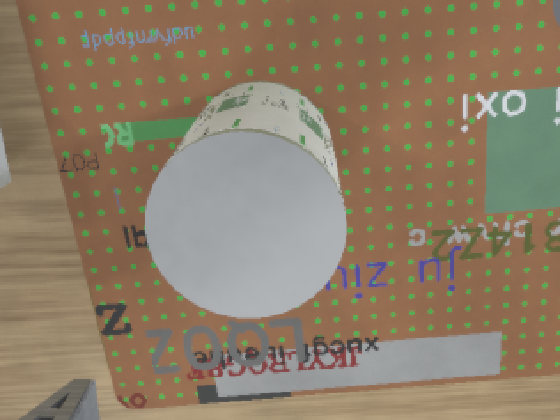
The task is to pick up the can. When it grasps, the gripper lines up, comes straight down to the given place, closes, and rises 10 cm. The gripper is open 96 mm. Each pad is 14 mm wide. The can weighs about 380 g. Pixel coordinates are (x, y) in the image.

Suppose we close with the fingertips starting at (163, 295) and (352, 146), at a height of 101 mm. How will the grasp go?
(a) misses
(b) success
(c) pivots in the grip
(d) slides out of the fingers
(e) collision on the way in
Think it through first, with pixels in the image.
Way in: clear.
The fingers overlap it by 9 mm from their tips.
Width at the pads: 73 mm
Once gripped, the pads press on it head-on.
Weight: about 380 g
Center of mass: (255, 184), 2 mm horizontally from the middle of where it's gripped
The pads can hold that.
Answer: b
